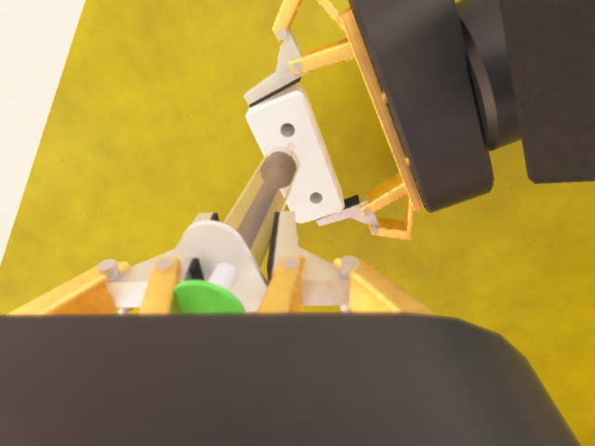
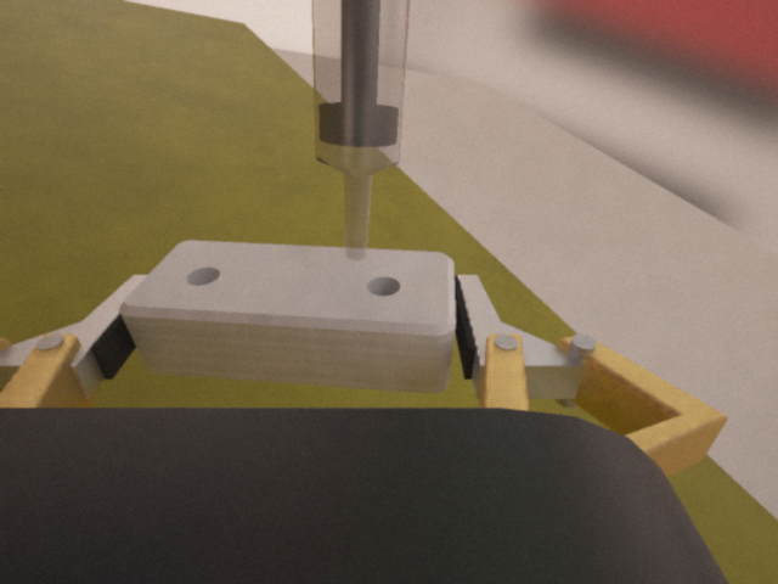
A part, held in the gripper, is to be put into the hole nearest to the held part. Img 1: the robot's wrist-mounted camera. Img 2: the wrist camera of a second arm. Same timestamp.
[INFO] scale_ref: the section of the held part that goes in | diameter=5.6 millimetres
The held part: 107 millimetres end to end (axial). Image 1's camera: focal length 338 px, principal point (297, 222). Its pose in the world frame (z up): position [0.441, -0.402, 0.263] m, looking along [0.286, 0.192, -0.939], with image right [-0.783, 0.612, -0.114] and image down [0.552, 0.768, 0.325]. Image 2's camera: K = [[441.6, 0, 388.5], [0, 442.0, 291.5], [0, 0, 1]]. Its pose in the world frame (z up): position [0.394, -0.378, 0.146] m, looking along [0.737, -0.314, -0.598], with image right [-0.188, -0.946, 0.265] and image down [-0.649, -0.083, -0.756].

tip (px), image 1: (290, 146)
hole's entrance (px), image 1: (287, 130)
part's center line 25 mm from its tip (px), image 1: (279, 168)
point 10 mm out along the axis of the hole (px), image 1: (286, 137)
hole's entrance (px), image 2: (383, 286)
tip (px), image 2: (356, 256)
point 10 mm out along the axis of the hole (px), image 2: (383, 247)
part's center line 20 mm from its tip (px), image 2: (358, 162)
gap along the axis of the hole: 7 mm
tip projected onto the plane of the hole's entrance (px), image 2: (357, 283)
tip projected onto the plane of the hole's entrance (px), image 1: (291, 141)
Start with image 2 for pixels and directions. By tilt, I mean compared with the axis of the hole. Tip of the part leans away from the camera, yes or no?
No
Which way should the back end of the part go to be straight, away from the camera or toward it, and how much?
Toward the camera, 8 degrees.
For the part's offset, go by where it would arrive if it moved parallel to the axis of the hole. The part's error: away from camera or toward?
Away from the camera.
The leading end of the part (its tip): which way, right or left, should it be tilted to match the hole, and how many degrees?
Right, 4°
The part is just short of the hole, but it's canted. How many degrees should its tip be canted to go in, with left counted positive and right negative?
-4°
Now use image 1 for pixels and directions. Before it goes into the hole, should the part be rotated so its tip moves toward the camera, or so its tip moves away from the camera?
It should be rotated so its tip moves away from the camera.
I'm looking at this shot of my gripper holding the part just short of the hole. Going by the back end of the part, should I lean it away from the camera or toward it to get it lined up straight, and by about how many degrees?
Toward the camera, 2°
